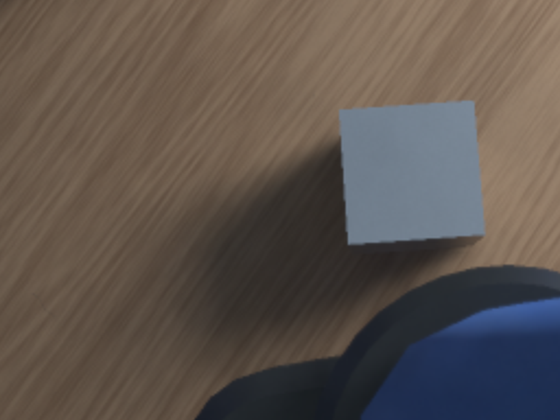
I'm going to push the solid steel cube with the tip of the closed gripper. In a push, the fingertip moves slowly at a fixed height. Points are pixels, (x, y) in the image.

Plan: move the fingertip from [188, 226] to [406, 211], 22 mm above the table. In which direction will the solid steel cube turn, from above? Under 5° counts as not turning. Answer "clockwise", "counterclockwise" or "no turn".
counterclockwise
